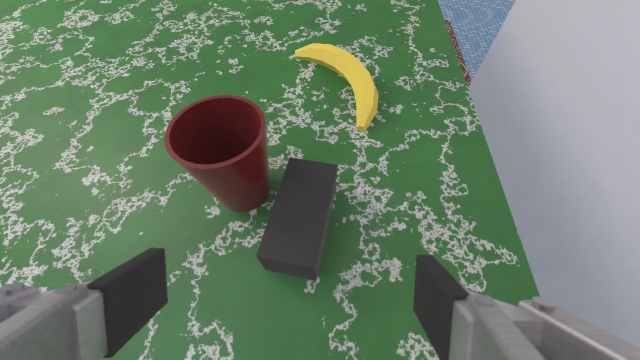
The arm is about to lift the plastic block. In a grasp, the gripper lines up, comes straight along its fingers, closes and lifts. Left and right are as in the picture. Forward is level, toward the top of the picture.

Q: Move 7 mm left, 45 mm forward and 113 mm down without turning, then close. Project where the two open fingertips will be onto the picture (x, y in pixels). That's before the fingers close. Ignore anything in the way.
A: [240, 253] and [357, 256]

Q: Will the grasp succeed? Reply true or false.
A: true
